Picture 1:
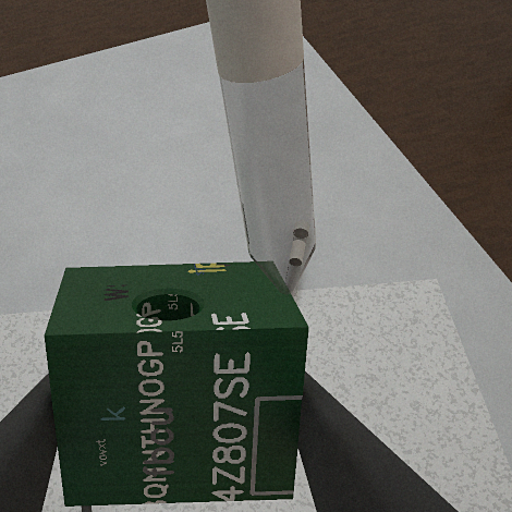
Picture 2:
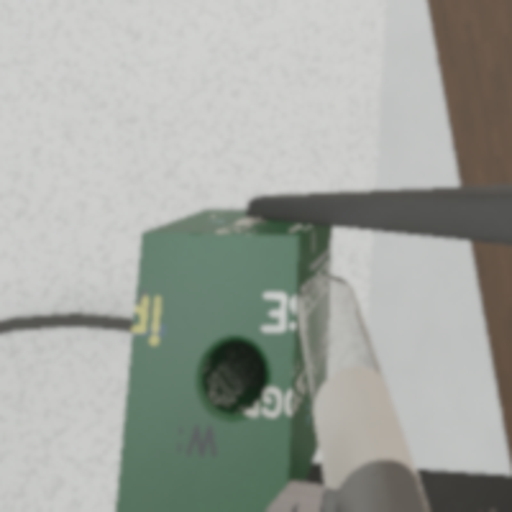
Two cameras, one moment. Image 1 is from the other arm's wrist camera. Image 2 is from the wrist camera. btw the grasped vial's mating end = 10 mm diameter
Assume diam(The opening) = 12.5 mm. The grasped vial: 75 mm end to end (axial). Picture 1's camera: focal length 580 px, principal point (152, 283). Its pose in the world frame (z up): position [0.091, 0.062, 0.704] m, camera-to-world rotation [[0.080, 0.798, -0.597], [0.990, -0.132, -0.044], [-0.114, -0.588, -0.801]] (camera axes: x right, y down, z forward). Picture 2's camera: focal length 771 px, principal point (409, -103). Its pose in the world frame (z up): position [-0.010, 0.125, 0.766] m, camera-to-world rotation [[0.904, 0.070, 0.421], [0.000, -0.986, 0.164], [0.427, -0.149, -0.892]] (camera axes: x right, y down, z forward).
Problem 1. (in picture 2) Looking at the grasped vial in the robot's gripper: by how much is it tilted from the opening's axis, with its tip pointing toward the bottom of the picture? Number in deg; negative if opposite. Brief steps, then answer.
Tip at (321, 282)
50 mm back along its center line: (369, 472)
If it were straight, that would be at (244, 373)
The difference has a component of 106.3 px toward the bottom of the picture
At about 10.0 px/mm, that's 106.3 / 10.0 = 10.6 mm
Its tail end leans asin(10.6 / 50) = 12° that way, so its tip points toward the top of the picture
Final answer: -12

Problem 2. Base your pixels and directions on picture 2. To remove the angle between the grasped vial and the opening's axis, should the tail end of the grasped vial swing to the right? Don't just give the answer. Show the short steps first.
Tip at (321, 282)
50 mm back along its center line: (369, 472)
If it were straight, that would be at (244, 373)
The difference has a component of 122.5 px to the right
At about 8.61 px/mm, that's 122.5 / 8.61 = 14.2 mm
Its tail end leans asin(14.2 / 50) = 16° that way, so its tip points to the left
Final answer: no

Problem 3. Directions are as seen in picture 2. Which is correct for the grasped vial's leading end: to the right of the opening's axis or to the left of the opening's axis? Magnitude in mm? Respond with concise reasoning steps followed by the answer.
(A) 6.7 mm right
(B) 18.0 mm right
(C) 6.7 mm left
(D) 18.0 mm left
Tip at (321, 282), opening at (233, 378)
Gap along the axis ≈ 10.7 mm
Pushed straight in, it lands at (331, 271)
Its miss has a component of 94.1 px to the right
Scale that way ≈ 5.24 px/mm
Offset = 94.1 / 5.24 = 18.0 mm
Final answer: B

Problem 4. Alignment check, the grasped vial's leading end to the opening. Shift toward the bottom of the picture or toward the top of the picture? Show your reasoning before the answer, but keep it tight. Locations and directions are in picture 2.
Tip at (321, 282), opening at (233, 378)
Gap along the axis ≈ 10.7 mm
Pushed straight in, it lands at (331, 271)
Its miss has a component of 108.7 px toward the top of the picture
Scale that way ≈ 5.91 px/mm
Offset = 108.7 / 5.91 = 18.4 mm
Final answer: down
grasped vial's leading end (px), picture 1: (286, 289)
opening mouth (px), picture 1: (167, 303)
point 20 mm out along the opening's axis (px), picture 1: (165, 204)
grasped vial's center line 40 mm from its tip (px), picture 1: (257, 39)
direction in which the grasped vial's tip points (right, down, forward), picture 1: [0.23, 0.73, 0.64]
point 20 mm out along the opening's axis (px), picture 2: (197, 418)
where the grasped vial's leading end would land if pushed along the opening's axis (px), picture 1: (282, 347)

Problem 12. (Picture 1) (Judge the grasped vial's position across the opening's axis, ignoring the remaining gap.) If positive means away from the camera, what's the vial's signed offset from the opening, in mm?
-15.2 mm

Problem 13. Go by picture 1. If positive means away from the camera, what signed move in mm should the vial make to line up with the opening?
+15.2 mm
